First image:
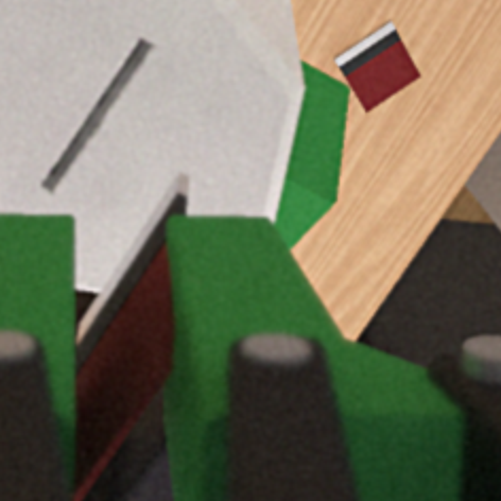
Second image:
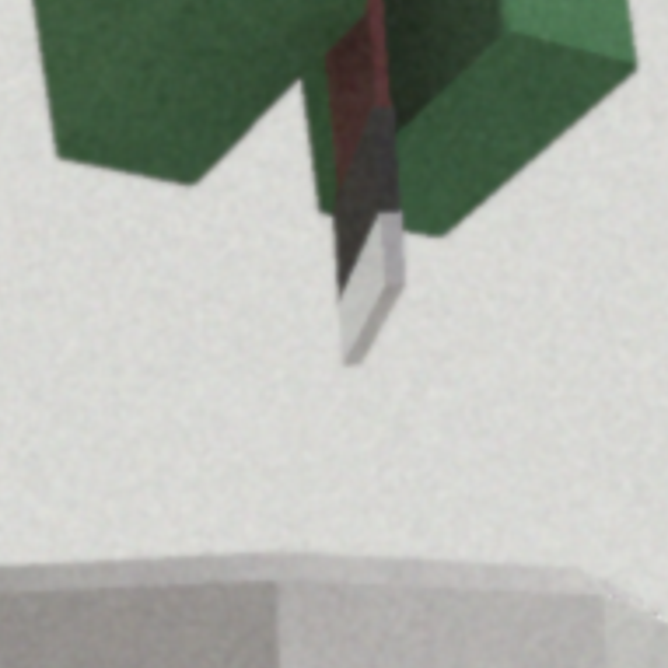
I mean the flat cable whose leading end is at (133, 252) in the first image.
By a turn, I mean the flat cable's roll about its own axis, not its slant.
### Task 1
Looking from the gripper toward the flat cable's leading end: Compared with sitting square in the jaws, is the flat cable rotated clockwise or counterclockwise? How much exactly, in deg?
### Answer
clockwise, 27°
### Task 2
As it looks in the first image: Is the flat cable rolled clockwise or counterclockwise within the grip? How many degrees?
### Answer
clockwise, 27°
